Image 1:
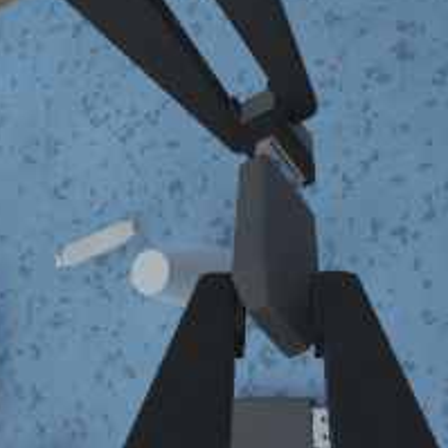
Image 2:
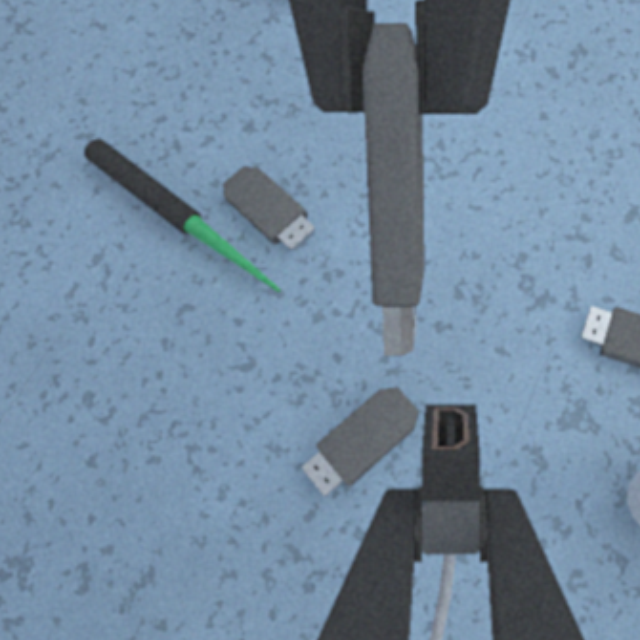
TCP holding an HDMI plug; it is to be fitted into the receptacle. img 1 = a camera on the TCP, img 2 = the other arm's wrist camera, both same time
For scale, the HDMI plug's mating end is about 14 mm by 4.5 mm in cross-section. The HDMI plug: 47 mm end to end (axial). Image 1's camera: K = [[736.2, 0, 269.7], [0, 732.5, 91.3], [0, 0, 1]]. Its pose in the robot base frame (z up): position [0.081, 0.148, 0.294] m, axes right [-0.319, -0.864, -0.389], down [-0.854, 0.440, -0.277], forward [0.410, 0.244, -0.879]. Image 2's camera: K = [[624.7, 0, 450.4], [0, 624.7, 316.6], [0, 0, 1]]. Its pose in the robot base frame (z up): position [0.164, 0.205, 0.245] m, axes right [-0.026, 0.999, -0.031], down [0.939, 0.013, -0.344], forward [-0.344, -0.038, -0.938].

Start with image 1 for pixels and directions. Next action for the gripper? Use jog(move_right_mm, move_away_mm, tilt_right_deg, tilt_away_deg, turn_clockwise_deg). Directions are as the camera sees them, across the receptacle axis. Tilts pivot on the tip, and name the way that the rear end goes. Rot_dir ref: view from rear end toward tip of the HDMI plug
jog(0.1, 15.6, 0, 0, 0)
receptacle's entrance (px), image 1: [277, 164]
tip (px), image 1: [277, 166]
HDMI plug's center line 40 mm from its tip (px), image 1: [278, 299]
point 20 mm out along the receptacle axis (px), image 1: [278, 212]
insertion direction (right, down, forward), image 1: [0.00, -0.48, 0.88]
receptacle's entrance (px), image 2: [450, 427]
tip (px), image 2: [401, 340]
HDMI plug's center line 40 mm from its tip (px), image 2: [395, 82]
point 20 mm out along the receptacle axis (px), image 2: [450, 333]
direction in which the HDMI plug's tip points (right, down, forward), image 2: [0.00, 0.94, 0.33]
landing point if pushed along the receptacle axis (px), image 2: [405, 464]
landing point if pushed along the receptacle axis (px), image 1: [276, 112]
